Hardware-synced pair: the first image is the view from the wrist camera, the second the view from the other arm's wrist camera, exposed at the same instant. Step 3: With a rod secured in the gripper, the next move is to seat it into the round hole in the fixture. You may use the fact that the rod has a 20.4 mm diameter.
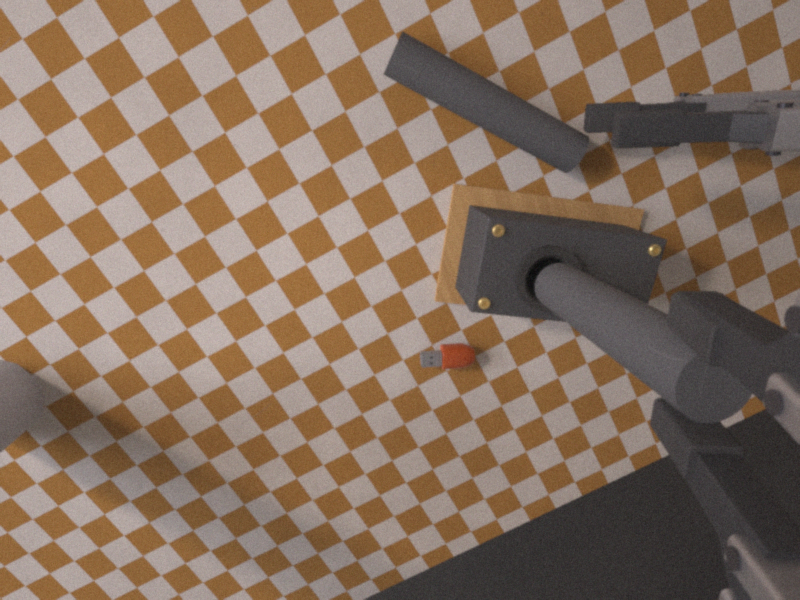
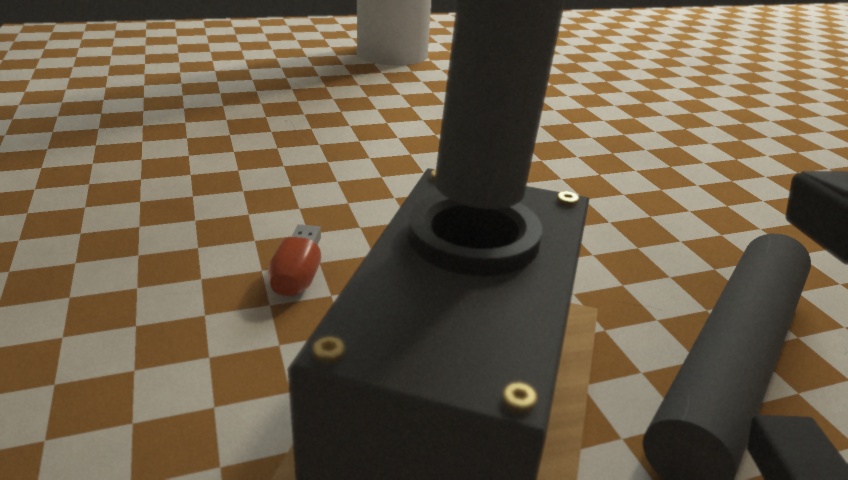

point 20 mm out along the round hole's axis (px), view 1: (566, 292)
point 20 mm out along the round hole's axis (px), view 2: (484, 141)
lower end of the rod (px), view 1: (557, 285)
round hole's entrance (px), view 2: (475, 221)
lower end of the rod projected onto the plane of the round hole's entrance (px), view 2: (475, 221)
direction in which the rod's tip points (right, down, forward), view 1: [-0.07, -0.26, 0.96]
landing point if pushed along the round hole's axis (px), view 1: (550, 280)
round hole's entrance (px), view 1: (550, 280)
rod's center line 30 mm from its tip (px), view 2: (501, 53)
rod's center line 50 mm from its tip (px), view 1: (610, 319)
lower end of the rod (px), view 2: (479, 186)
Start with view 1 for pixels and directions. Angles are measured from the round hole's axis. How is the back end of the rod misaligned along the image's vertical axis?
Tilted up
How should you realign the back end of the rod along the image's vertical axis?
Tilt it down
